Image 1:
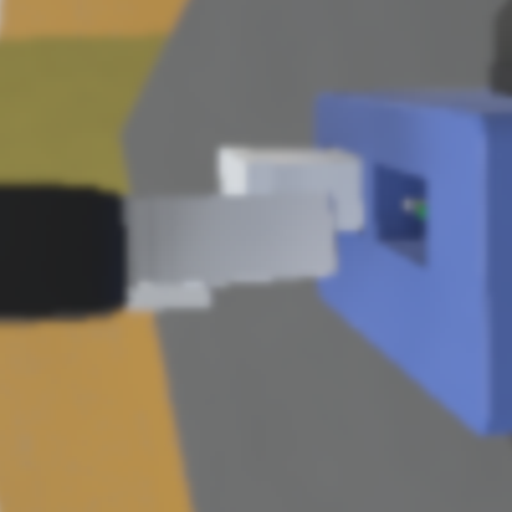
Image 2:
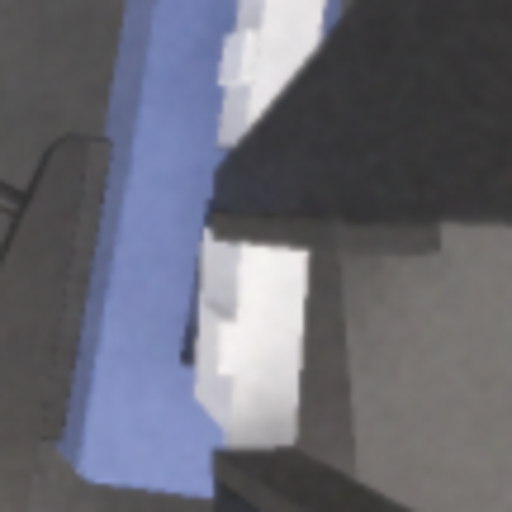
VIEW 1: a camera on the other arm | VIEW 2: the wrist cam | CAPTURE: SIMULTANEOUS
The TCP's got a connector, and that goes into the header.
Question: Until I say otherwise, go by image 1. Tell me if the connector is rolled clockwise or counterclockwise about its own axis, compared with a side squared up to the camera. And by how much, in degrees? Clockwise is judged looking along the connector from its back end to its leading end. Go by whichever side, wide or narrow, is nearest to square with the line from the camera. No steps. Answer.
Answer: counterclockwise, 2°

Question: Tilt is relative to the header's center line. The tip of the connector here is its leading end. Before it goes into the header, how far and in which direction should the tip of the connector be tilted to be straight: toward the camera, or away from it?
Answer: 7° toward the camera

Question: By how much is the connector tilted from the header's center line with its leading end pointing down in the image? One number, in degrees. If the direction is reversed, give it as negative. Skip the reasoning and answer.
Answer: -1

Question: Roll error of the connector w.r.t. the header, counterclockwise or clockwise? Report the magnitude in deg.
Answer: counterclockwise, 9°

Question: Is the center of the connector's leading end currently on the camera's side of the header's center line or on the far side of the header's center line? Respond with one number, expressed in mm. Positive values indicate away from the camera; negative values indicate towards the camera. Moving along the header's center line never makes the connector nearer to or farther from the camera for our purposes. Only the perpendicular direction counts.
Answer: -2.0
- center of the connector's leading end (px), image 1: (302, 238)
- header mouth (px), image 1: (399, 212)
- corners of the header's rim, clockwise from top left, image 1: (374, 161), (427, 179), (428, 271), (375, 241)
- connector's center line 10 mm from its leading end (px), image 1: (148, 246)
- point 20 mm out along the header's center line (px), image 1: (96, 222)
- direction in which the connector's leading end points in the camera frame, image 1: [0.96, -0.02, 0.29]
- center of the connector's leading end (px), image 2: (225, 312)
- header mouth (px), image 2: (222, 285)
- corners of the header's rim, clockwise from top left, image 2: (207, 196), (264, 206), (235, 374), (178, 365)
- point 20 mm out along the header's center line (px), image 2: (287, 300)
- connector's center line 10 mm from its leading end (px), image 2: (254, 336)
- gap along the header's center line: 6.9 mm
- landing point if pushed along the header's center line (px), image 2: (205, 306)
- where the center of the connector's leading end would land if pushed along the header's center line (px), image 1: (407, 234)
